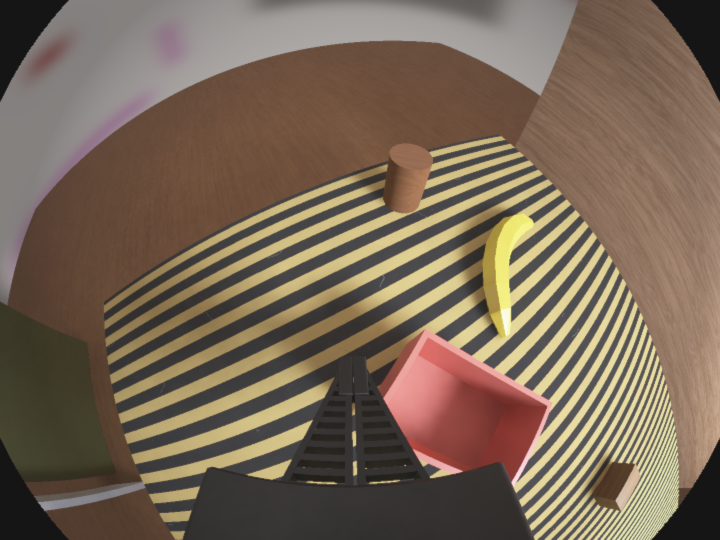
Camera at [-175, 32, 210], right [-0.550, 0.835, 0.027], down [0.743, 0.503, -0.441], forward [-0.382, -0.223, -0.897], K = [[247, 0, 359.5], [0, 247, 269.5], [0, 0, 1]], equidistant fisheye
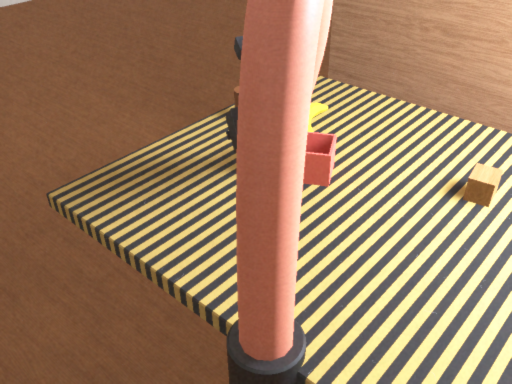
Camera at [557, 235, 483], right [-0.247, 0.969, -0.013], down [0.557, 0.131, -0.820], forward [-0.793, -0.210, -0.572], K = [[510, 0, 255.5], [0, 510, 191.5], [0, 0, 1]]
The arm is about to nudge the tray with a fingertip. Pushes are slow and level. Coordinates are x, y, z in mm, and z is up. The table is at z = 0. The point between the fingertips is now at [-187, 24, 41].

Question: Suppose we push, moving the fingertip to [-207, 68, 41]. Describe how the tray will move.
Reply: It slides, and turns clockwise by about 10° (seen from above).

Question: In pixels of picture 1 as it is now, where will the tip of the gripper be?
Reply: [423, 370]

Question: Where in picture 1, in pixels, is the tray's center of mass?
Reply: [453, 416]

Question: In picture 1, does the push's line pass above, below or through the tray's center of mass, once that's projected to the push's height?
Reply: Above it

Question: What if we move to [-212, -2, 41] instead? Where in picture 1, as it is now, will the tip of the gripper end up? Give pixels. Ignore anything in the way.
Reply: [342, 312]

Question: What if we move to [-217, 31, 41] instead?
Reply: [385, 331]

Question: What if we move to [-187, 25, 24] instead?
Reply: [354, 364]

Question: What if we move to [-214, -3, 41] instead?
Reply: [342, 308]

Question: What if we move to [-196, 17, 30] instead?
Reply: [351, 347]

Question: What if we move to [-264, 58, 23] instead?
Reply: [439, 305]

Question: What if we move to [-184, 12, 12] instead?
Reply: [338, 359]

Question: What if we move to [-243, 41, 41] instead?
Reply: [415, 308]
